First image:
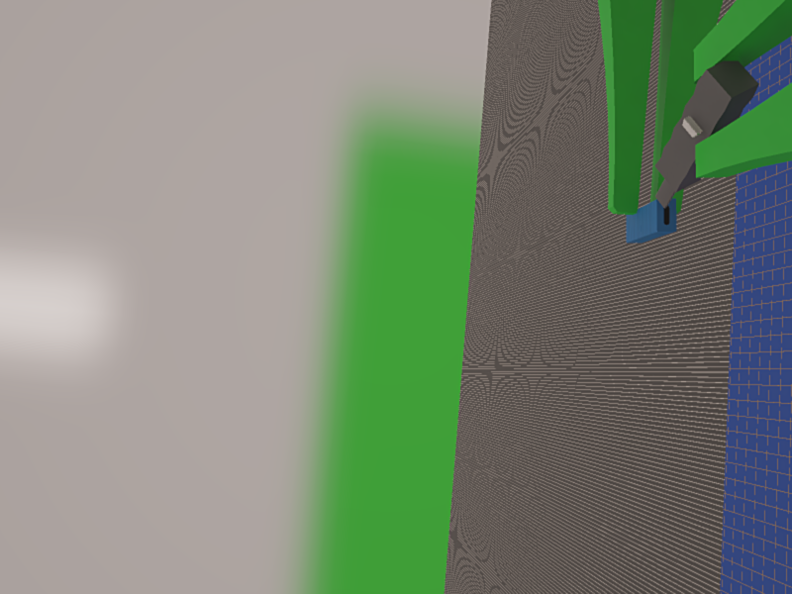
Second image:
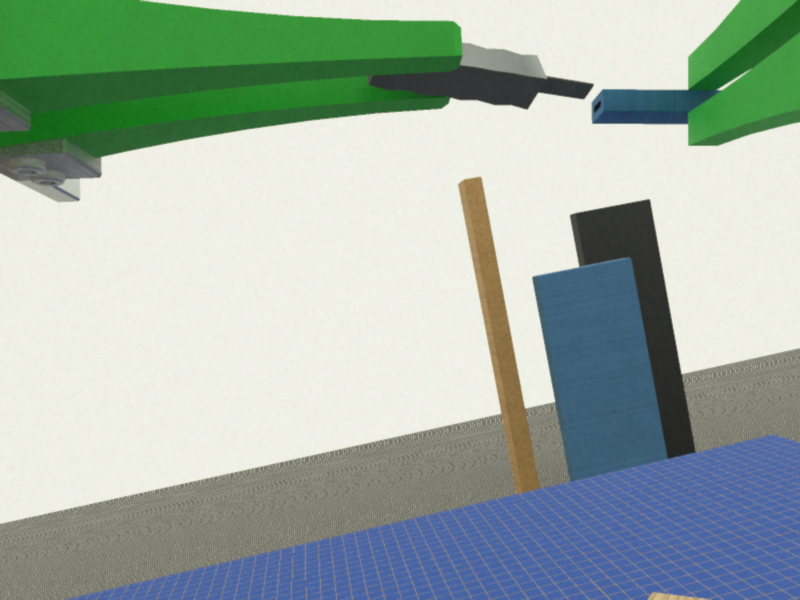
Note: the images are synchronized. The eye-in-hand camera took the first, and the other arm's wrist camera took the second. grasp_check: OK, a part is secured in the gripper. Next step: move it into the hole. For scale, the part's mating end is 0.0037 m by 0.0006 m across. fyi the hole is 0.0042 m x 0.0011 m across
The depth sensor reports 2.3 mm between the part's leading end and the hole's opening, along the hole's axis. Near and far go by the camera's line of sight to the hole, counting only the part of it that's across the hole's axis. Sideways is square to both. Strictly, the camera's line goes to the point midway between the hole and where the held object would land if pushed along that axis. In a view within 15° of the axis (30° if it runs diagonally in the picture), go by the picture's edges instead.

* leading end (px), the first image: (660, 201)
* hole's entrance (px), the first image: (666, 215)
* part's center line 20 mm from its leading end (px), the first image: (690, 150)
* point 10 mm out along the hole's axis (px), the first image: (681, 208)
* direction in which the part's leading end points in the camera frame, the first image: [0.06, 0.38, 0.93]
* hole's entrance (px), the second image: (597, 106)
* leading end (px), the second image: (588, 91)
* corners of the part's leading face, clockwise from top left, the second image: (593, 82), (594, 85), (583, 100), (582, 97)
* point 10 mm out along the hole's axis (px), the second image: (543, 106)
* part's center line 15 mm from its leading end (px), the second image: (517, 80)
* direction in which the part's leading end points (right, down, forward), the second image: [0.93, 0.03, 0.38]
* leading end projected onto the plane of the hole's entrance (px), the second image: (601, 91)
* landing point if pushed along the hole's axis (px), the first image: (657, 203)
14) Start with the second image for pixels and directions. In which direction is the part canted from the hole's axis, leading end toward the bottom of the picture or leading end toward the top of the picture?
down
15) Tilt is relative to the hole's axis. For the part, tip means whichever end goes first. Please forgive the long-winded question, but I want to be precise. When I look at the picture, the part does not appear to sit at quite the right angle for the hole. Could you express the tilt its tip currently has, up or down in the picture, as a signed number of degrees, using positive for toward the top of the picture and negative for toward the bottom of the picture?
-7°
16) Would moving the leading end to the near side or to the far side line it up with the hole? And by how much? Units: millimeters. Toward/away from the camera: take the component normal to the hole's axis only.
2 mm to the far side
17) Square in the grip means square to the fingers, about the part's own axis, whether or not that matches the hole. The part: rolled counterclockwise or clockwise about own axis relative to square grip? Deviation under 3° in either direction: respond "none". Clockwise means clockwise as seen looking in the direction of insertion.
counterclockwise
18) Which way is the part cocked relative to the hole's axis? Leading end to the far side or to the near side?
far side
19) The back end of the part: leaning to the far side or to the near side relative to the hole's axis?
near side
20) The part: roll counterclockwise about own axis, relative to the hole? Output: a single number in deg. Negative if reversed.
+28
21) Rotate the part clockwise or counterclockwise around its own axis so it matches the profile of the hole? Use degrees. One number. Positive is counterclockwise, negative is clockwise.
-28
